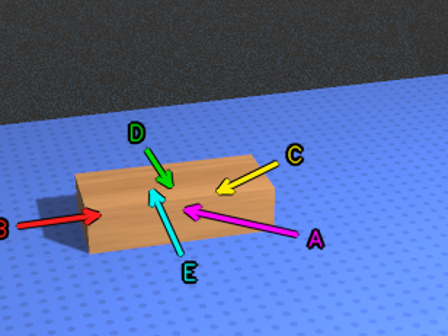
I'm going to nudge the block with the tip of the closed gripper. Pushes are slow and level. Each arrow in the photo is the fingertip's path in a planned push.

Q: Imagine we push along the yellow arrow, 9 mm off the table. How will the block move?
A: It slides, and turns clockwise by about 10° (seen from above).
